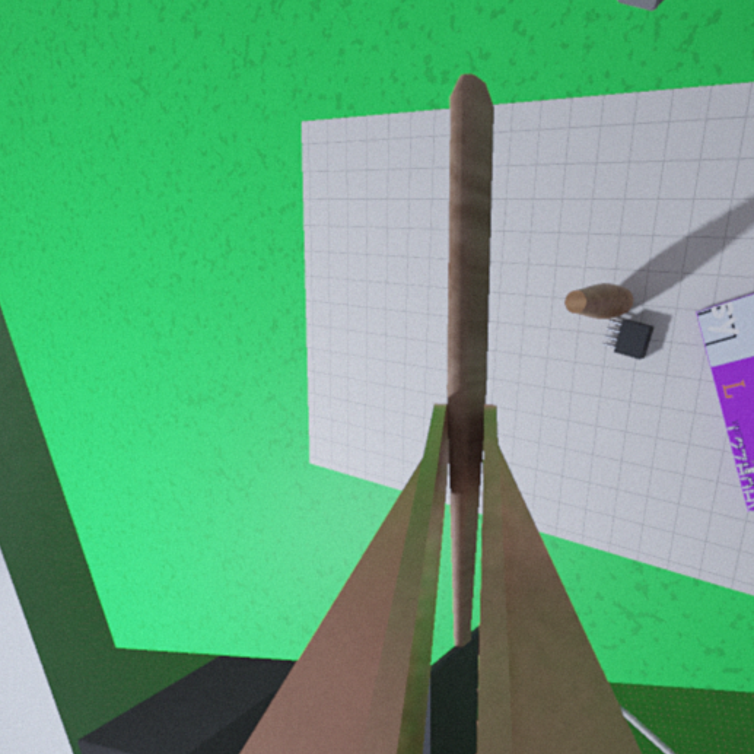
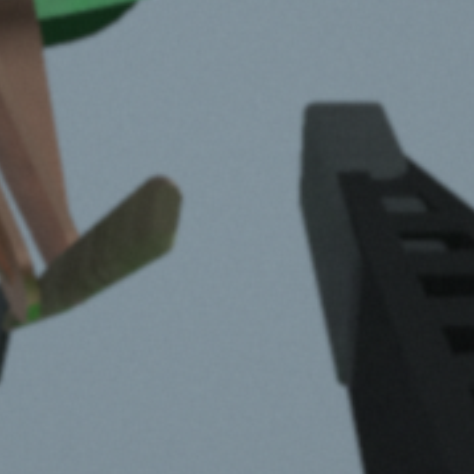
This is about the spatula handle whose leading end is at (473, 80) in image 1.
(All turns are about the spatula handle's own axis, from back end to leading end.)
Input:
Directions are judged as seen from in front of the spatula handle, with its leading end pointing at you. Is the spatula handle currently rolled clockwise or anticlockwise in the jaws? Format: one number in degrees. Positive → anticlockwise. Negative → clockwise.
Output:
-30

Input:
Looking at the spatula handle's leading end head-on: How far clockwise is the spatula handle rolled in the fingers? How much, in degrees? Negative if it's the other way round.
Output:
30

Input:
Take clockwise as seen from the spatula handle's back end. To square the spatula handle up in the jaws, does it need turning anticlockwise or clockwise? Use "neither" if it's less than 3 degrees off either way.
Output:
Clockwise
